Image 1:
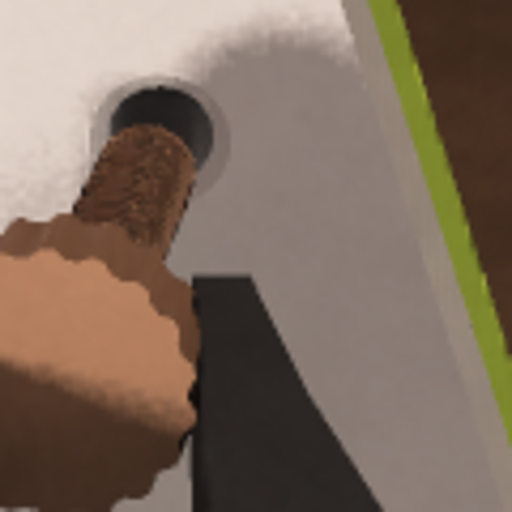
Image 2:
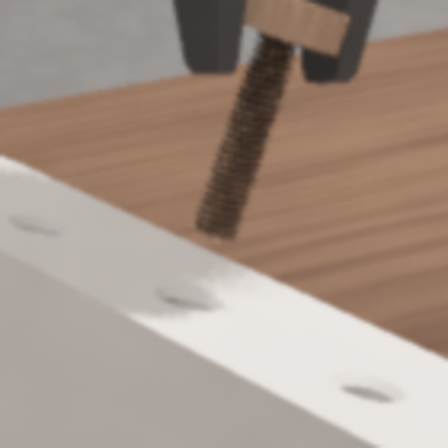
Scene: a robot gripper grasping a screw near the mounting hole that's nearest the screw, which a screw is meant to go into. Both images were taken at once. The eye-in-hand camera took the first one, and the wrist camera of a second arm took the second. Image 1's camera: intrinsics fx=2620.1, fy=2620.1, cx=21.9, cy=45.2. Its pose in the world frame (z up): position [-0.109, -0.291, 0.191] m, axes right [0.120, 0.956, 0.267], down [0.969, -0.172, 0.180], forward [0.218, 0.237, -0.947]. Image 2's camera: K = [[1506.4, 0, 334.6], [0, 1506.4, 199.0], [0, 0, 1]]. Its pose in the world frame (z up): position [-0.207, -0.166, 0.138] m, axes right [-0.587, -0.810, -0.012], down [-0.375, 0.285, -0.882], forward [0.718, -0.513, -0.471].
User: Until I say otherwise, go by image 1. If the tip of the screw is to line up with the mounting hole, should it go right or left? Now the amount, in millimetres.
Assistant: right, 0.6 mm

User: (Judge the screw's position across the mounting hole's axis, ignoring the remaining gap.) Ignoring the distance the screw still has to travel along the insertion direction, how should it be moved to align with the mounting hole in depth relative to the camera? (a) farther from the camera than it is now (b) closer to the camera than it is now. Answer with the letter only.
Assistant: a

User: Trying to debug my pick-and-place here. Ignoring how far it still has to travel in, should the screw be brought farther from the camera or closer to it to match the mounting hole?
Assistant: Farther

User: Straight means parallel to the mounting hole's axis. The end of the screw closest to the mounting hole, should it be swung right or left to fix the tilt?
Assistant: It should be swung left.
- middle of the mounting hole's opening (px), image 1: (159, 142)
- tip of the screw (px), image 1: (147, 169)
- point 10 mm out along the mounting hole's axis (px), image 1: (154, 199)
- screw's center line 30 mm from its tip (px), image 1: (52, 381)
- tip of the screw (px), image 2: (212, 235)
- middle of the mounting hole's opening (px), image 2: (189, 299)
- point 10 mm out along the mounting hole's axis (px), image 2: (206, 222)
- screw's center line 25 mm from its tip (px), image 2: (278, 41)
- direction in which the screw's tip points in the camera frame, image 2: [-0.33, 0.94, 0.13]
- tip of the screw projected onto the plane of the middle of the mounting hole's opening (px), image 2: (197, 303)
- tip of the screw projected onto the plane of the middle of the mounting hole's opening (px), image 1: (153, 119)

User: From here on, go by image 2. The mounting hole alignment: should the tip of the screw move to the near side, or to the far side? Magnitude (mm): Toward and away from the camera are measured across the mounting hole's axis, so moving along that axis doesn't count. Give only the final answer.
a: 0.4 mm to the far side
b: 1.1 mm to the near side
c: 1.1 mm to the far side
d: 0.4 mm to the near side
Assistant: c
